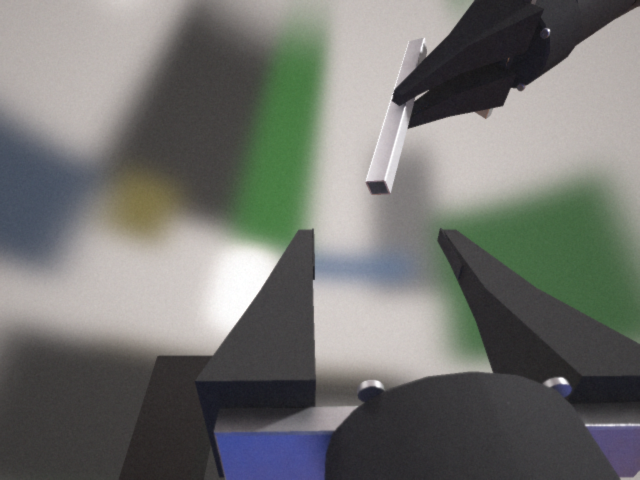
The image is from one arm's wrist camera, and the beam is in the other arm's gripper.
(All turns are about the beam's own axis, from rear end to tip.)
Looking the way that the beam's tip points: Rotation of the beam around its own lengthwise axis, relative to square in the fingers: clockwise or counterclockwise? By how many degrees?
clockwise, 21 deg
